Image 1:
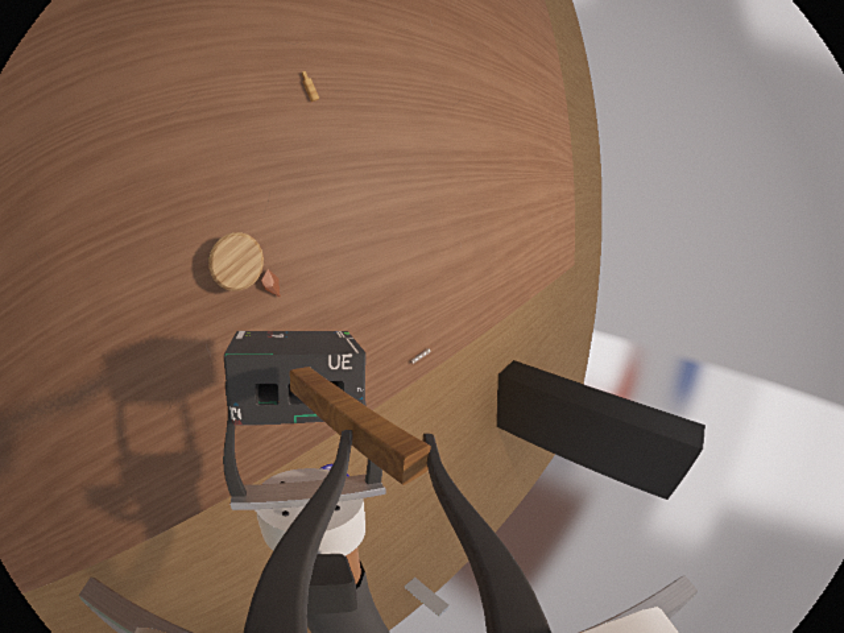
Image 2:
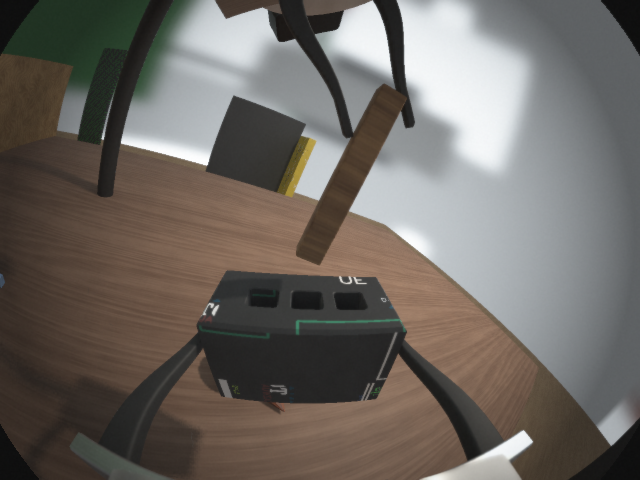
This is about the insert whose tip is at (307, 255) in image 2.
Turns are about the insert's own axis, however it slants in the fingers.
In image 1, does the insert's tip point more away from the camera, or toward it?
Away
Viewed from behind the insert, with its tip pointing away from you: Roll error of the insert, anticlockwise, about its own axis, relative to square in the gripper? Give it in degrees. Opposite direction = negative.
0
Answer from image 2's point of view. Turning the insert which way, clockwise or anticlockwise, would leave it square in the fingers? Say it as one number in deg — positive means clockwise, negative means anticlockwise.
0
